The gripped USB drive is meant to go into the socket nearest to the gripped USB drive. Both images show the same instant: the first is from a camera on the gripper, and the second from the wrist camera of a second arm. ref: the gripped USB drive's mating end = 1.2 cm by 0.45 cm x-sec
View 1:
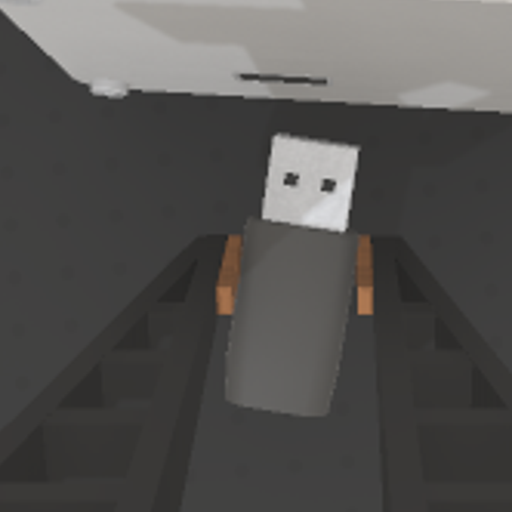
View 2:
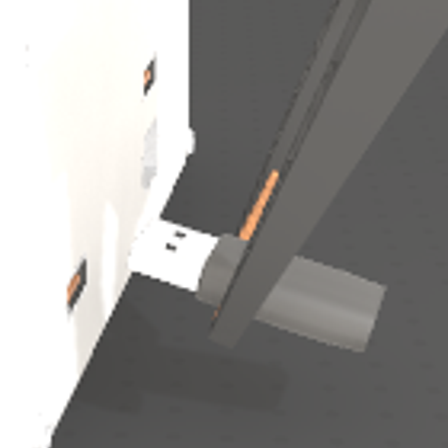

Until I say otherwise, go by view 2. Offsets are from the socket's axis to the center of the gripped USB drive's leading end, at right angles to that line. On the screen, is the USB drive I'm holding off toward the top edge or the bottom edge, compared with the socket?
top
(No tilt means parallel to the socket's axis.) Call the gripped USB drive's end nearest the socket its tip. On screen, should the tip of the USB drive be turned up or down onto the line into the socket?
down
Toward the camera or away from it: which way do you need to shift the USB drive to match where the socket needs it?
Toward
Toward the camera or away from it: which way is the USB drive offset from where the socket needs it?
Away
